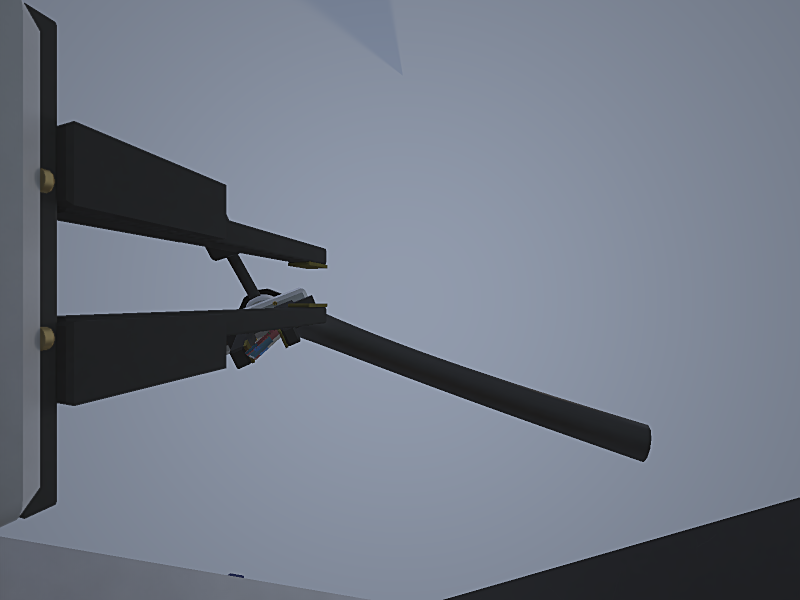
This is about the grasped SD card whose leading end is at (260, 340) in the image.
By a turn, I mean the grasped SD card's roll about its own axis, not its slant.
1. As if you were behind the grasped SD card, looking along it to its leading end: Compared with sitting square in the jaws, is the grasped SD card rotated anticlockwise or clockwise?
Clockwise
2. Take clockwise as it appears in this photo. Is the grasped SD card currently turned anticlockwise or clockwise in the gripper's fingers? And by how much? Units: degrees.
Anticlockwise, 21°
